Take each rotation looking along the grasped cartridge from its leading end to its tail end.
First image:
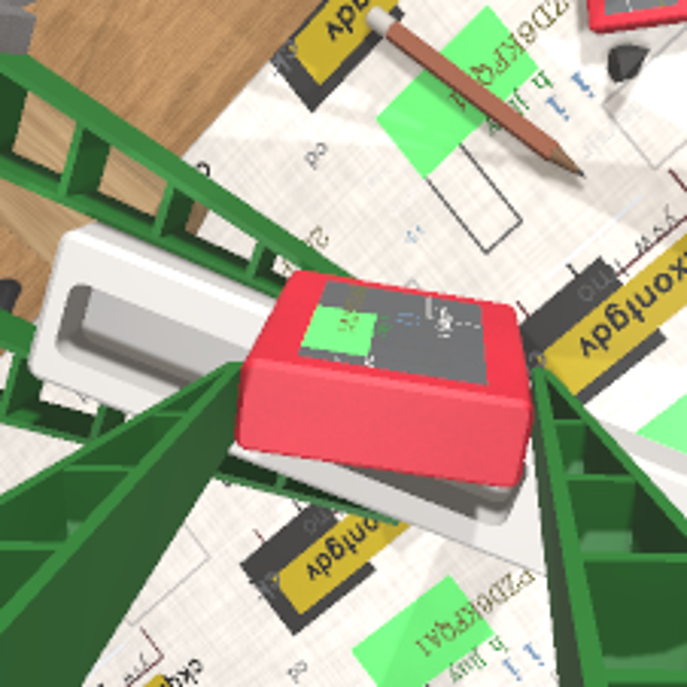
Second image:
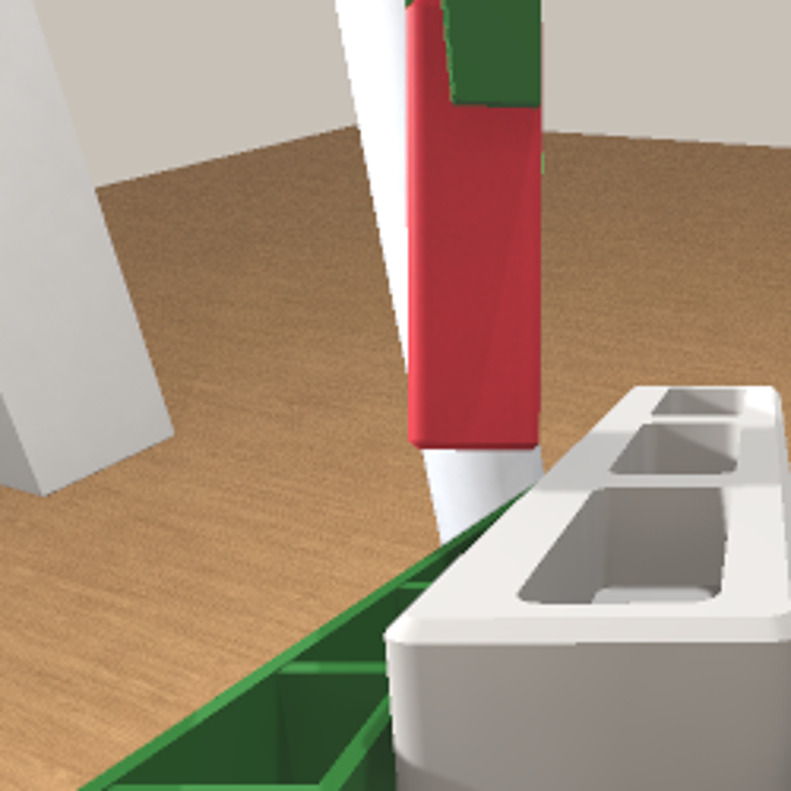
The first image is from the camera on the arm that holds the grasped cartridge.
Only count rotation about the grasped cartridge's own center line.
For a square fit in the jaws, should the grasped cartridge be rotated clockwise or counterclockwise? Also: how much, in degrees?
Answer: clockwise, 9°
